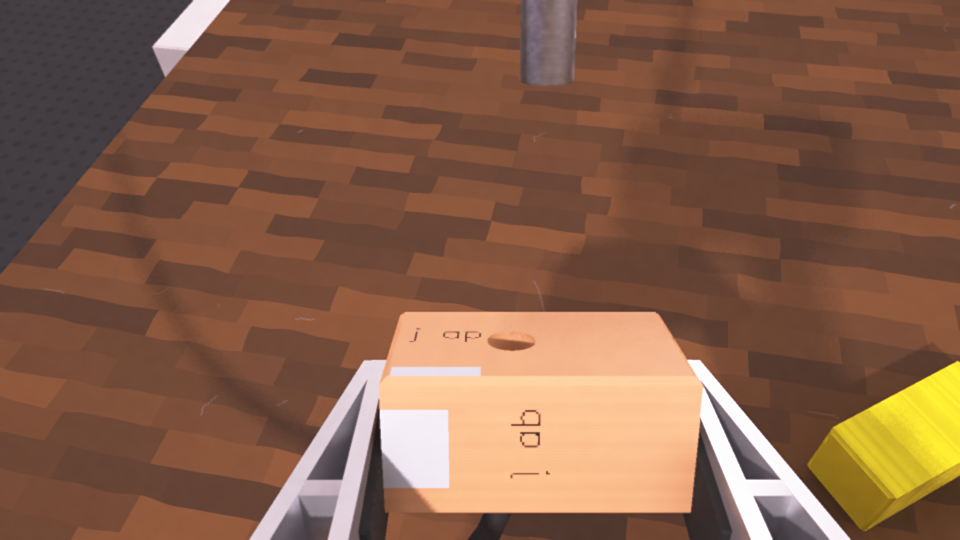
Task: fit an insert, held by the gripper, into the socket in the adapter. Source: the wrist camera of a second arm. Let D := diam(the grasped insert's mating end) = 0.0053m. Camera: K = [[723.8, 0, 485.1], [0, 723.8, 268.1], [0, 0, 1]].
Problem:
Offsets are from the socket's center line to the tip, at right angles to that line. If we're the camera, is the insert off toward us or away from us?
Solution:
toward us
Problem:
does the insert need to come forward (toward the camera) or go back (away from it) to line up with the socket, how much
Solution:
back, 5.3 mm
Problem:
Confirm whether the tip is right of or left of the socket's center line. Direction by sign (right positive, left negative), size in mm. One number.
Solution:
3.2
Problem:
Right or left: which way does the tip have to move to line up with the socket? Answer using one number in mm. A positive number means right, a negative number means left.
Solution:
-3.2
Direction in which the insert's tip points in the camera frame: [0.01, 0.91, 0.42]
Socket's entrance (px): [511, 340]
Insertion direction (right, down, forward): [0.00, 0.95, 0.30]
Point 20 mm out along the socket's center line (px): [513, 171]
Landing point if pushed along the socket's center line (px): [539, 360]
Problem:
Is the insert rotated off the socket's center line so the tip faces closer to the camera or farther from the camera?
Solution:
Farther
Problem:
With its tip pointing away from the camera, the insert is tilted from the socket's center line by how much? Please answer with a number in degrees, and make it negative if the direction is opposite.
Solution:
7
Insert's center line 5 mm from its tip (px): [548, 27]
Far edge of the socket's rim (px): [512, 331]
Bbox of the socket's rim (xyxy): [487, 331, 535, 350]
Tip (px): [546, 81]
